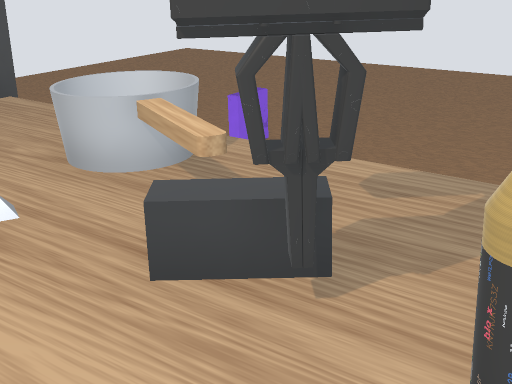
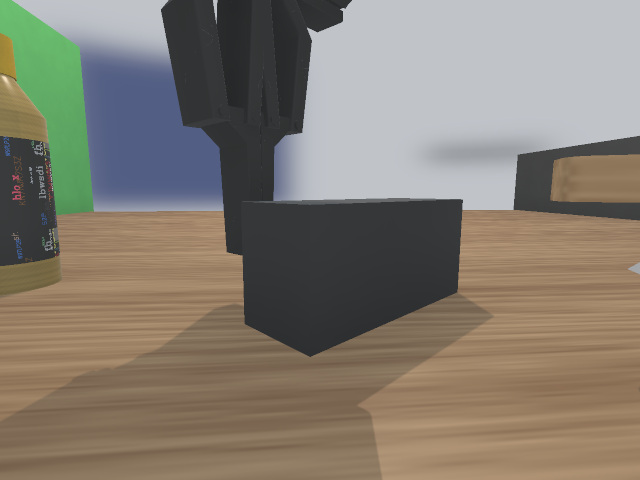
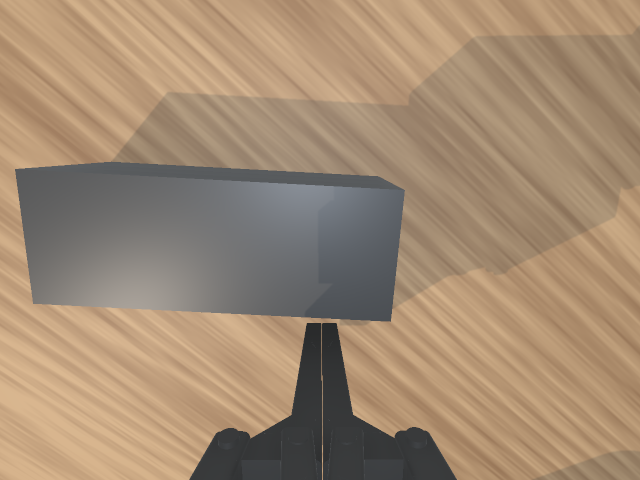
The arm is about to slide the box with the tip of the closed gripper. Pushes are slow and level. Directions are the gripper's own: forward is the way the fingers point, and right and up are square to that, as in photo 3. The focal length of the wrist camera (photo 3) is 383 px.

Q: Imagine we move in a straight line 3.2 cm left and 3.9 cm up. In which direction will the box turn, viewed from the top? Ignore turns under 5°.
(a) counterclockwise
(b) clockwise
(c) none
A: c
